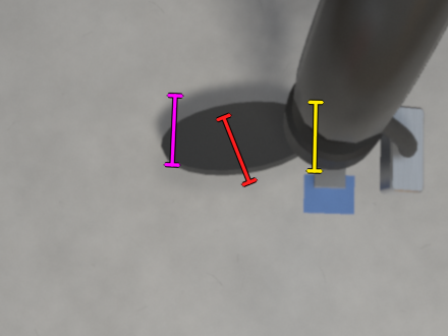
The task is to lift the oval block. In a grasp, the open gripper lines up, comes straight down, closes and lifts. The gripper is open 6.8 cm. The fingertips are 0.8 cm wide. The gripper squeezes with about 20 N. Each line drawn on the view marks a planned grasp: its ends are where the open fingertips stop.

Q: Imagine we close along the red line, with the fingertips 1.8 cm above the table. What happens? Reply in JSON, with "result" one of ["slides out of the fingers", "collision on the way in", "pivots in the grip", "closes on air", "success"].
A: {"result": "collision on the way in"}
